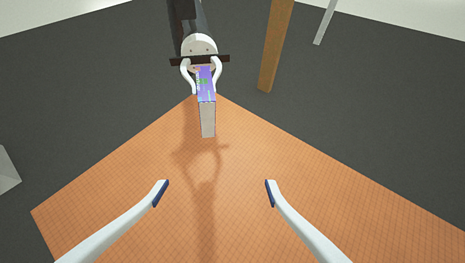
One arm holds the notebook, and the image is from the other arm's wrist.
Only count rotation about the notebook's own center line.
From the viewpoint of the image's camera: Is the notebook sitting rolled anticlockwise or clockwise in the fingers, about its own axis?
clockwise

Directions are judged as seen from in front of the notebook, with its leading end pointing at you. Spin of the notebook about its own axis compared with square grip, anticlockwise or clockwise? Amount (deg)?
clockwise, 4°

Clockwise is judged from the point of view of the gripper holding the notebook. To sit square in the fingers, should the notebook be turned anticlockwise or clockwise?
clockwise
